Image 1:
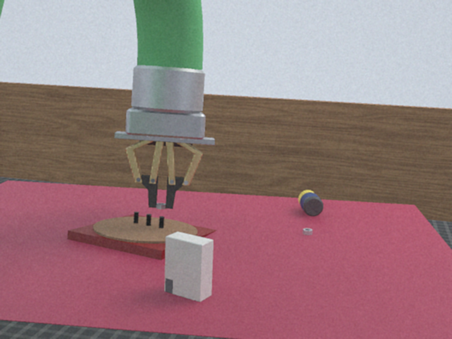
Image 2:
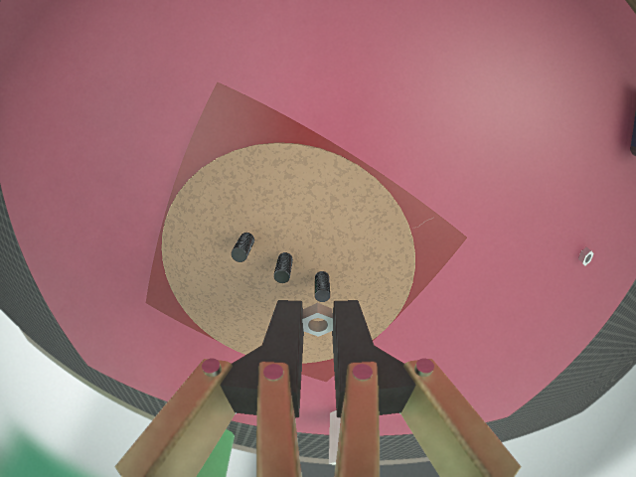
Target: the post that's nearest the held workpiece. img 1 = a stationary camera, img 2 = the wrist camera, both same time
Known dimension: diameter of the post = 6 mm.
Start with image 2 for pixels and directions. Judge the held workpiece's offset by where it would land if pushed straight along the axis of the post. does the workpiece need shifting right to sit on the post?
yes
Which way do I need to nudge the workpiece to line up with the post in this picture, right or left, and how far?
Right, 2 mm
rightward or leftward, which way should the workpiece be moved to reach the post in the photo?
rightward
